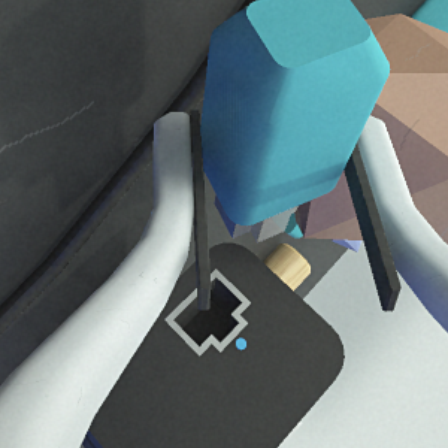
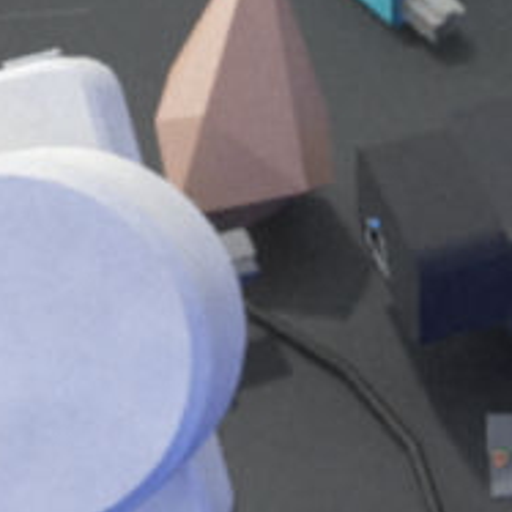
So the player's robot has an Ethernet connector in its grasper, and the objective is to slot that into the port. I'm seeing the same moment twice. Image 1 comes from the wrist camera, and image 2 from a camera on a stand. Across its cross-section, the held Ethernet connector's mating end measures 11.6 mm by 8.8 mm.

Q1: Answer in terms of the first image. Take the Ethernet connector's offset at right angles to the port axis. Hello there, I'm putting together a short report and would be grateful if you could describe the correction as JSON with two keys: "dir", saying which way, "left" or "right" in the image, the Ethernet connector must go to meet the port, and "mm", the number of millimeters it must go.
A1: {"dir": "left", "mm": 3}
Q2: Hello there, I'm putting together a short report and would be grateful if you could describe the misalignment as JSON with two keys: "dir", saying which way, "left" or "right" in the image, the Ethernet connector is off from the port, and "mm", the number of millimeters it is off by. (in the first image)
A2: {"dir": "right", "mm": 3}
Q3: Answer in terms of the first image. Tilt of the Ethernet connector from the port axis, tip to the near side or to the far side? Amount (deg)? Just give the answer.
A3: 0°
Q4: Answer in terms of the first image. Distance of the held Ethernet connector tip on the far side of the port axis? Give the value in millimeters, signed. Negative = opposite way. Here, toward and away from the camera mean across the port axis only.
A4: +10
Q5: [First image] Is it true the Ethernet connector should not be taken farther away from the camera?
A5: Yes
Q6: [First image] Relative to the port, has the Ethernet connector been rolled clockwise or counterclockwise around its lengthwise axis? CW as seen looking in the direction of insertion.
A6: Clockwise
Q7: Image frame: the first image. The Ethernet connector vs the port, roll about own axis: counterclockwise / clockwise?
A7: Clockwise
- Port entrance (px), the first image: (208, 311)
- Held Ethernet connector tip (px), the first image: (254, 208)
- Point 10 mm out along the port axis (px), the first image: (211, 295)
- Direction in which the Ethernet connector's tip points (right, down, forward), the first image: [0.00, 0.55, 0.84]
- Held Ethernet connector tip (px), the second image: (251, 253)
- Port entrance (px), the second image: (377, 247)
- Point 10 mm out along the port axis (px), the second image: (338, 257)
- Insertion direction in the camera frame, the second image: [0.92, -0.27, 0.29]
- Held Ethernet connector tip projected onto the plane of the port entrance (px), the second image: (363, 224)
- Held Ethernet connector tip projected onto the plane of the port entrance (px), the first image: (237, 267)
